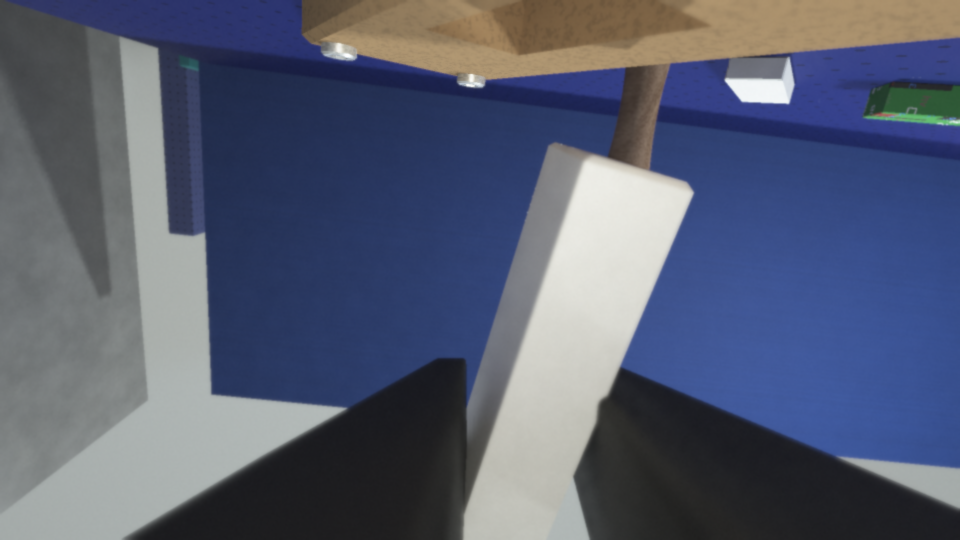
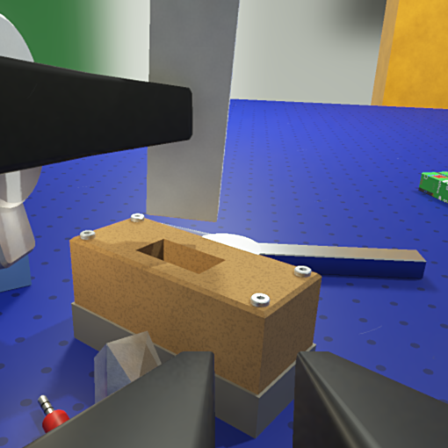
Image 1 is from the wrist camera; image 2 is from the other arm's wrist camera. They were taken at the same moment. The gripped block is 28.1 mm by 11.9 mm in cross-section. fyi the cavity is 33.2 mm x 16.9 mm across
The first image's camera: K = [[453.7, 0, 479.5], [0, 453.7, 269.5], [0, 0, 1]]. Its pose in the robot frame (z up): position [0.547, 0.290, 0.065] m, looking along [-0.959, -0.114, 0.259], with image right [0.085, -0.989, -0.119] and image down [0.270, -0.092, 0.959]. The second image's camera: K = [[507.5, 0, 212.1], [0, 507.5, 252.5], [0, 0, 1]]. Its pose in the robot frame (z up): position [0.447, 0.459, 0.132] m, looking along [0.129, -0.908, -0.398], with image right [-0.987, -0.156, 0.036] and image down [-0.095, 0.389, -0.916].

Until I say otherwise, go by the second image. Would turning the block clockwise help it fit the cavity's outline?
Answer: Yes.
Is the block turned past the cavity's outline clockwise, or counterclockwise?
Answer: counterclockwise
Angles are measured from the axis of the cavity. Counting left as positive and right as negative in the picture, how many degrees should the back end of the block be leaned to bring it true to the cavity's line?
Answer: 2°
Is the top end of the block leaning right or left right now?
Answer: Right
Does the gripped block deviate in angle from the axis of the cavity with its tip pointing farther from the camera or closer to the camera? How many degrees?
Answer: 9° farther
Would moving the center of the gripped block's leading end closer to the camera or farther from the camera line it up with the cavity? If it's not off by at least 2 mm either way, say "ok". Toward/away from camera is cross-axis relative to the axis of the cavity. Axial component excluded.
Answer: Closer
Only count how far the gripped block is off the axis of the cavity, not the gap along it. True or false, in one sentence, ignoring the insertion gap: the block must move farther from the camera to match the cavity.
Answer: False, it must not move farther from the camera.
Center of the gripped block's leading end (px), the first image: (607, 158)
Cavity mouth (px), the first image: (547, 28)
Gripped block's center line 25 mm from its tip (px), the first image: (548, 324)
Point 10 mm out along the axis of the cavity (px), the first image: (535, 113)
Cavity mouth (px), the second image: (180, 255)
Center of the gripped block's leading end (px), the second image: (183, 212)
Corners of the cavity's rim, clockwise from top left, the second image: (135, 250), (163, 238), (226, 260), (199, 274)
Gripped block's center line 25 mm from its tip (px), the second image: (186, 154)
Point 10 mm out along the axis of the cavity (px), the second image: (180, 231)
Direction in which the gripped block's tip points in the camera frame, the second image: [-0.09, 0.84, 0.53]
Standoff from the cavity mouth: 14.4 mm
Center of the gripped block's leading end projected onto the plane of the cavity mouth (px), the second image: (182, 245)
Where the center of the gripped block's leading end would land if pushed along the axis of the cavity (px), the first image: (629, 38)
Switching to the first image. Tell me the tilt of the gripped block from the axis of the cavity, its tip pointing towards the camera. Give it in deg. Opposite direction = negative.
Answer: +2
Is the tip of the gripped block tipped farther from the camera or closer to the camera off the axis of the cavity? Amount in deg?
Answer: 2° closer
